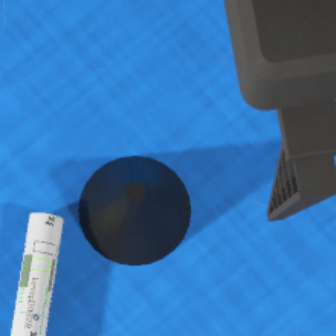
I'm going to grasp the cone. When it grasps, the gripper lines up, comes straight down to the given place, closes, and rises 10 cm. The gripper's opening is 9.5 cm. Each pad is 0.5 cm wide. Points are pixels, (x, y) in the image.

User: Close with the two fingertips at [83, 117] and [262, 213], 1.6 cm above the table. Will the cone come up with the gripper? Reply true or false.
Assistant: false
